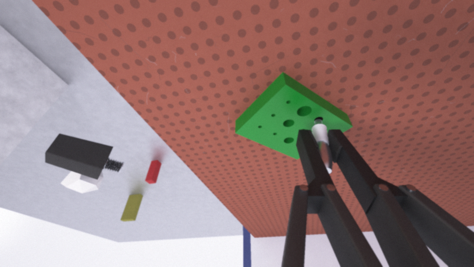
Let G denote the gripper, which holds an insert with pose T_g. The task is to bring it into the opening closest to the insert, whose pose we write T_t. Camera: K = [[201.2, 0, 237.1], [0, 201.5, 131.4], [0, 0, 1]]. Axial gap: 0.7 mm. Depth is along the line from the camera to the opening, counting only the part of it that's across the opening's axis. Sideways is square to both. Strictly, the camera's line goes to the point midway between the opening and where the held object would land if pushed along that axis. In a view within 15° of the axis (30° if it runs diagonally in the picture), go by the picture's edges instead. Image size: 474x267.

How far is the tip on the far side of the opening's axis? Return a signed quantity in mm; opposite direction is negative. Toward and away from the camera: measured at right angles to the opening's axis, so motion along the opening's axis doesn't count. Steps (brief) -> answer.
Tip at [318, 121], opening at [318, 119]
Gap along the axis ≈ 0.7 mm
Pushed straight in, it lands at [318, 121]
Its miss has a component of 1.1 px away from the camera
Scale that way ≈ 0.7 px/mm
Offset = 1.1 / 0.7 = 1.6 mm
Answer: 1.6

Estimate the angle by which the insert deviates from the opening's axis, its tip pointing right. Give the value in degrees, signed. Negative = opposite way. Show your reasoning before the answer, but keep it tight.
Tip at [318, 121]
30 mm back along its center line: [321, 147]
If it were straight, that would be at [327, 148]
The difference has a component of 4.8 px left
At about 1.33 px/mm, that's 4.8 / 1.33 = 3.6 mm
Its rear end leans asin(3.6 / 30) = 7° that way, so its tip points right
Answer: 7

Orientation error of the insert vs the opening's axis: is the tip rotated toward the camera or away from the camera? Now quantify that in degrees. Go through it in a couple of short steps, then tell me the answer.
Tip at [318, 121]
30 mm back along its center line: [321, 147]
If it were straight, that would be at [327, 148]
The difference has a component of 2.4 px toward the camera
At about 0.67 px/mm, that's 2.4 / 0.67 = 3.6 mm
Its rear end leans asin(3.6 / 30) = 7° that way, so its tip points away from the camera
Answer: Away, 7 degrees

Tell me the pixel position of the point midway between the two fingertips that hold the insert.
[317, 137]

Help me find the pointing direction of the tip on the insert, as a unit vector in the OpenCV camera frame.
[0.17, -0.73, 0.66]

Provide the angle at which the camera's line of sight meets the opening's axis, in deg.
50 degrees
